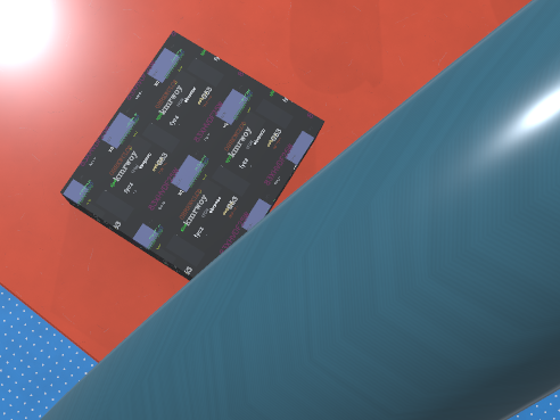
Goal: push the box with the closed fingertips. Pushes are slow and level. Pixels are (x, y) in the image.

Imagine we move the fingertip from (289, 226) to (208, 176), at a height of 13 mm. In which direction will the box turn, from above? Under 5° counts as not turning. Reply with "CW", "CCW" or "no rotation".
no rotation
